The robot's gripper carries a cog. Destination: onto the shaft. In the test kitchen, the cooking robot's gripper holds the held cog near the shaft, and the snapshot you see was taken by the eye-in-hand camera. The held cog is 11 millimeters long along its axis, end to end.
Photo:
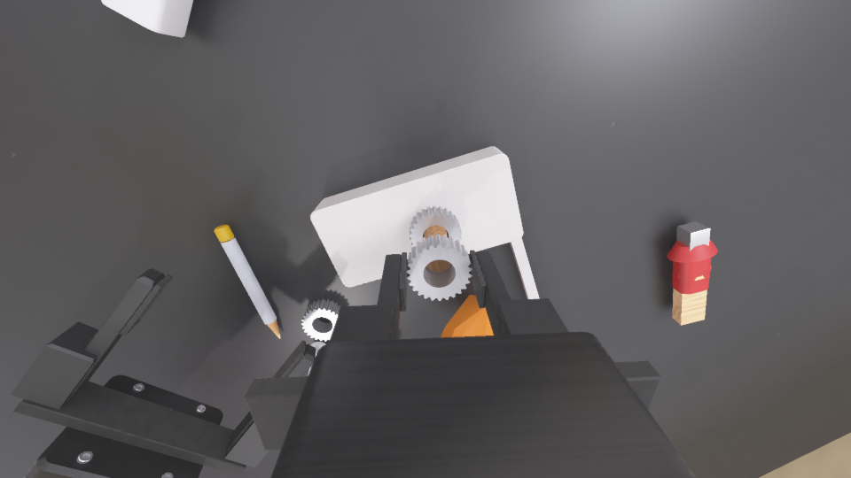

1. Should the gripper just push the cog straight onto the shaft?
Yes. It's lined up and straight, so guide it straight on.

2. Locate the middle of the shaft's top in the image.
(438, 260)

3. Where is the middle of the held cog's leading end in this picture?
(438, 261)

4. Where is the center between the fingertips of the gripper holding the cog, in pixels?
(438, 261)

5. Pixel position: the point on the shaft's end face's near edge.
(437, 249)

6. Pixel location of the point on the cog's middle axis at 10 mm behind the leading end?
(439, 272)

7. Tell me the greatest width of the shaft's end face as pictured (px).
27

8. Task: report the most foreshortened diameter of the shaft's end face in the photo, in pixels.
23

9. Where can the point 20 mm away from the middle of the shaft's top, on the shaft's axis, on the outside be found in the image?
(441, 283)

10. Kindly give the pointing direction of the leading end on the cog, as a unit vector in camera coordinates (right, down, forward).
[-0.04, -0.42, 0.90]

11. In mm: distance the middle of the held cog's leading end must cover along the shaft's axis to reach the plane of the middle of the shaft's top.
1.3 mm

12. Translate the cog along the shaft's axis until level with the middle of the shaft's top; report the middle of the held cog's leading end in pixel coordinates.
(438, 260)

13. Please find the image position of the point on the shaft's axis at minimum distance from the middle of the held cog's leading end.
(438, 262)

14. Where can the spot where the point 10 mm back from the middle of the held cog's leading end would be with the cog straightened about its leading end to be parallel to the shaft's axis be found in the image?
(439, 272)
